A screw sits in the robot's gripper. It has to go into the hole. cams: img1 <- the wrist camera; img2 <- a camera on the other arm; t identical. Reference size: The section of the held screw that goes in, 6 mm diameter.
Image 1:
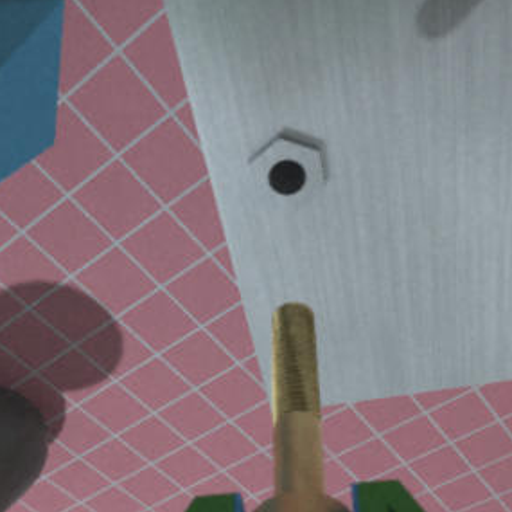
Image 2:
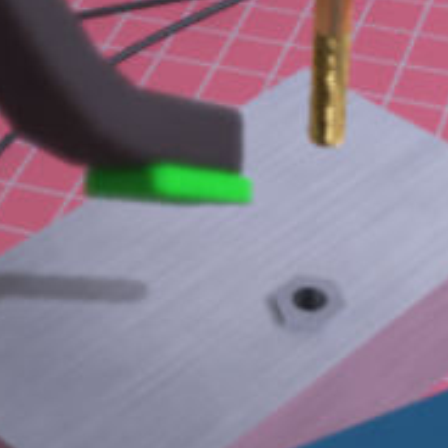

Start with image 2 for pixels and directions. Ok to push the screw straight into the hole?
Not yet. Move the screw 1.4 mm left and 1.4 mm towards the camera. Then slide it straight in.

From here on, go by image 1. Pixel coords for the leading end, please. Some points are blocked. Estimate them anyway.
[293, 318]

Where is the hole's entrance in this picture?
[287, 177]

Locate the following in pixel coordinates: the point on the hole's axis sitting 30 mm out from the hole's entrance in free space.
[291, 288]

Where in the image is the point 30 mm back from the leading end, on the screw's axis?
[299, 485]

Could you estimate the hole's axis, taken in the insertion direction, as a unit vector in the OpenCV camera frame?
[0.01, -0.74, 0.67]

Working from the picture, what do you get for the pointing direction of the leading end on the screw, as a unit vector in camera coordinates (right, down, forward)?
[0.01, -0.74, 0.67]

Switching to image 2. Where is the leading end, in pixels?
[326, 137]

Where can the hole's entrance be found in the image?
[309, 299]

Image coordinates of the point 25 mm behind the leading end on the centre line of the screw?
[333, 3]

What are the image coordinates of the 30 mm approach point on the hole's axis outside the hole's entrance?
[316, 163]

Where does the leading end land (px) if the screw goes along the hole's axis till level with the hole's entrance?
[317, 293]

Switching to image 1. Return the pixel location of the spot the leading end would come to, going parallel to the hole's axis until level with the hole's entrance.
[288, 188]
